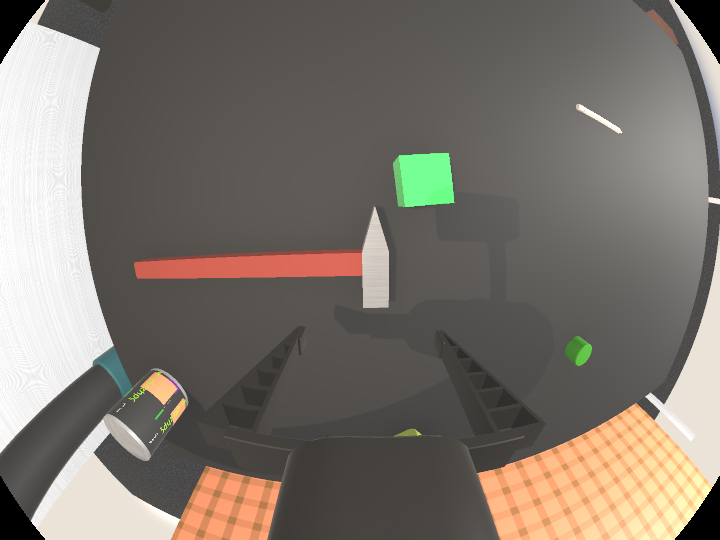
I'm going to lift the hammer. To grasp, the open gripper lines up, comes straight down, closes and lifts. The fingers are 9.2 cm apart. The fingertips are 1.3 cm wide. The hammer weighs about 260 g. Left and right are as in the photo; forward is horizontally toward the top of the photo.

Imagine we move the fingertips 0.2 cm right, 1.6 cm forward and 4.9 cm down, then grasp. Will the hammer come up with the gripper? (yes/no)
yes
